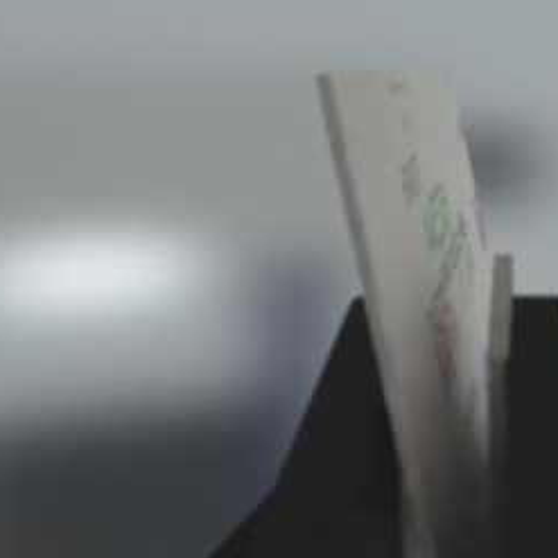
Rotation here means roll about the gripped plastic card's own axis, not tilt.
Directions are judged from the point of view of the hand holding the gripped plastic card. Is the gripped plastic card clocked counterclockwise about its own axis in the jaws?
yes

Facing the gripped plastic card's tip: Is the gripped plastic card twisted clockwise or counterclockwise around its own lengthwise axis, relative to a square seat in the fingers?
clockwise
